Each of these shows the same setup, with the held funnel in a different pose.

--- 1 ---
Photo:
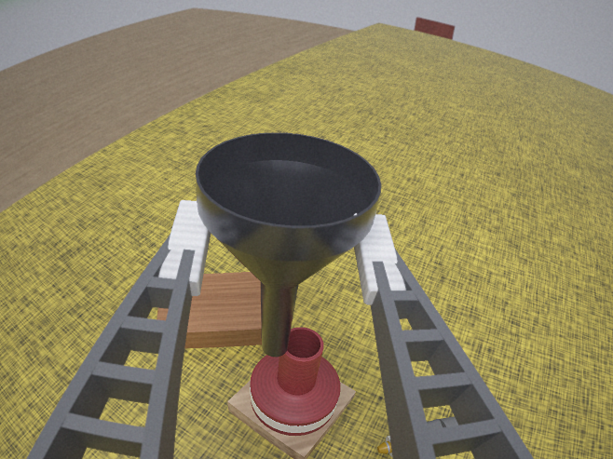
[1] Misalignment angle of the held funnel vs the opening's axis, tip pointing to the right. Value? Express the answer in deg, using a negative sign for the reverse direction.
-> 0
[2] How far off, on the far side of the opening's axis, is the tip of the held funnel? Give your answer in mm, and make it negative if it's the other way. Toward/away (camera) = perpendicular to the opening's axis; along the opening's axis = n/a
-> -4
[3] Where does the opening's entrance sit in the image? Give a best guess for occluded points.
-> (302, 343)
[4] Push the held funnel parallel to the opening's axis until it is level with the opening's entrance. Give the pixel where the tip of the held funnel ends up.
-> (274, 346)
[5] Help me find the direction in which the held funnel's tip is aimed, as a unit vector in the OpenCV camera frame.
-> [-0.13, 0.84, 0.53]

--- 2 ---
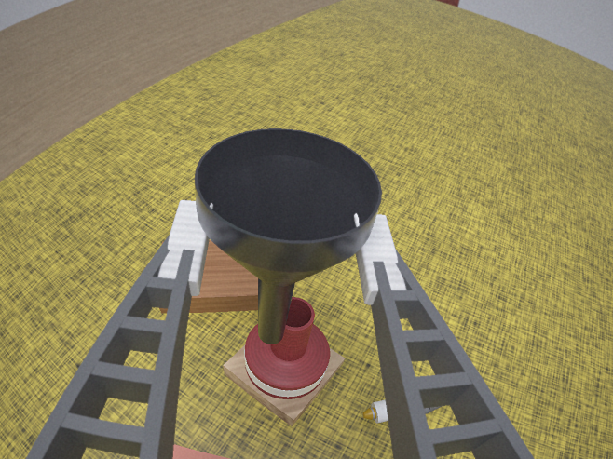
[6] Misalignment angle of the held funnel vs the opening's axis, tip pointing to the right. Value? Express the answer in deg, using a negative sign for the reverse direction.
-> 0
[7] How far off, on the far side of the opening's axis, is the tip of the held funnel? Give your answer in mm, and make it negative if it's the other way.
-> -13
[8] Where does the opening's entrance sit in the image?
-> (294, 312)
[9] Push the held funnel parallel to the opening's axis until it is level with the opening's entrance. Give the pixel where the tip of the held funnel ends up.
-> (270, 333)
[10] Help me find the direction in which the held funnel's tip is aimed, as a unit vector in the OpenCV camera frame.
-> [-0.16, 0.77, 0.61]

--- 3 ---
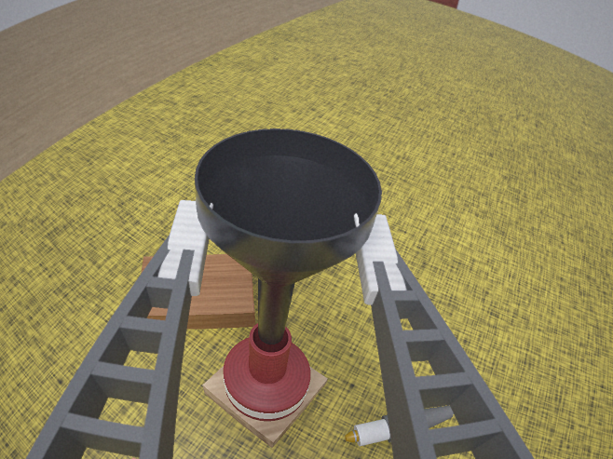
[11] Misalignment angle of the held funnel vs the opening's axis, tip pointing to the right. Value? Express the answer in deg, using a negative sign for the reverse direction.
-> 0
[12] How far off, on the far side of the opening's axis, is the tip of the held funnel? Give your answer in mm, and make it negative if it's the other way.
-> 0
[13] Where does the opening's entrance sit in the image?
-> (270, 337)
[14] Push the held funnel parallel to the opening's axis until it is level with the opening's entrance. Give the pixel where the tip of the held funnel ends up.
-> (270, 337)
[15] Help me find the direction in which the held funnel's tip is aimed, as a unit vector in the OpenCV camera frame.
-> [-0.16, 0.77, 0.61]

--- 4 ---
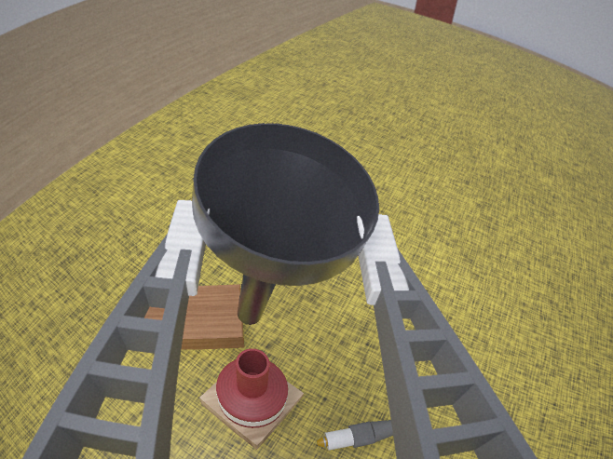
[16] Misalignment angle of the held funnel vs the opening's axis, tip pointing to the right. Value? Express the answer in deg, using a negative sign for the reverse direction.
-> -7
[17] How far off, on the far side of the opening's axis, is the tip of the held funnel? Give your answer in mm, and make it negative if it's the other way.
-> -1
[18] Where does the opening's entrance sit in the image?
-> (252, 362)
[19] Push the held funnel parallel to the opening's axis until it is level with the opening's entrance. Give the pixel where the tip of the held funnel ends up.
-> (248, 363)
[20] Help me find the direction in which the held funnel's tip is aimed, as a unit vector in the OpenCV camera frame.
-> [-0.28, 0.66, 0.69]

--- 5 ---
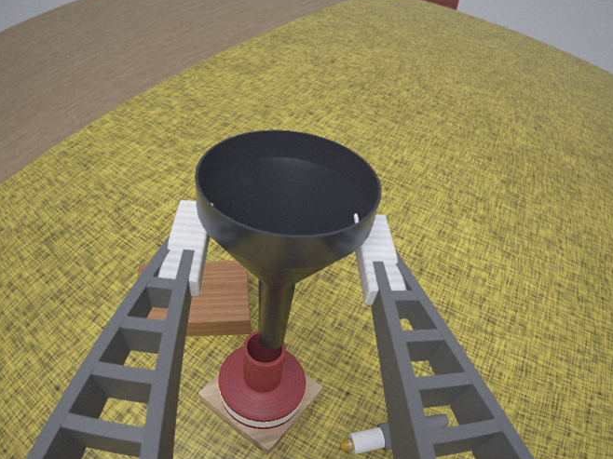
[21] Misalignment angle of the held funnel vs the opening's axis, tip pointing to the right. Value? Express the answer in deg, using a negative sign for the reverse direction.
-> 0
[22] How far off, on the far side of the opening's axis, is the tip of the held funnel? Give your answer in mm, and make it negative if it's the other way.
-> 1
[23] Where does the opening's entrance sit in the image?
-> (264, 347)
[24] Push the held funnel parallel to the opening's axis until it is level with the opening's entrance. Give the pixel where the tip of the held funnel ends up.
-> (270, 345)
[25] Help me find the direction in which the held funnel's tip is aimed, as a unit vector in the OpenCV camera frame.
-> [-0.15, 0.80, 0.58]

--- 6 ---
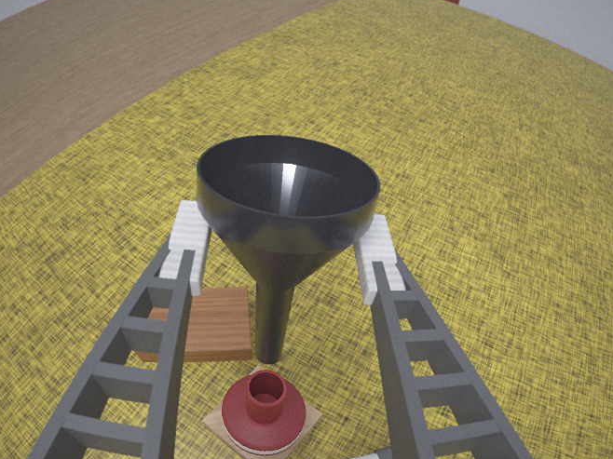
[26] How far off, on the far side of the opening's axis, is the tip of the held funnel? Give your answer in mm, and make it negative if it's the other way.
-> 6
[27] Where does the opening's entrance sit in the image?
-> (266, 387)
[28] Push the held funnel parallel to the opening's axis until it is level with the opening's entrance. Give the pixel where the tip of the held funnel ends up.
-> (266, 375)
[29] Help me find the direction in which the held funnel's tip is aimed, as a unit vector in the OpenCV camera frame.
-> [-0.16, 0.87, 0.47]

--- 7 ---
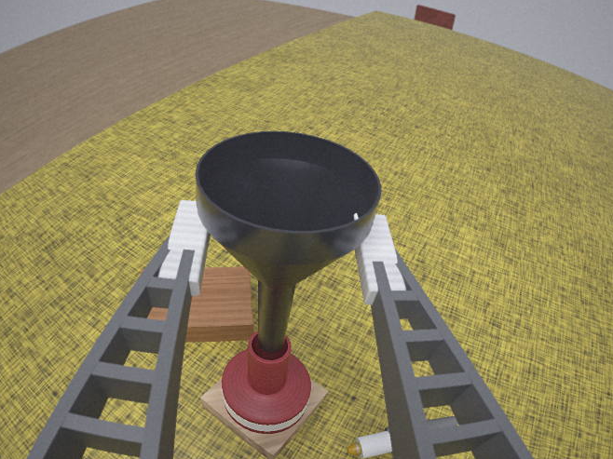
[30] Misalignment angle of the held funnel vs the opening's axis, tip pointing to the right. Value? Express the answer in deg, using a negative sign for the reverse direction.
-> 0
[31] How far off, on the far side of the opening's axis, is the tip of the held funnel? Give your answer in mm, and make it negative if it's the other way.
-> 0
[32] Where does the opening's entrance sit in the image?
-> (269, 344)
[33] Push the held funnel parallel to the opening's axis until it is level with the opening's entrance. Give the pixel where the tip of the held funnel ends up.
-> (270, 344)
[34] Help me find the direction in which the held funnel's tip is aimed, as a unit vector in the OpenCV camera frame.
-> [-0.15, 0.82, 0.56]
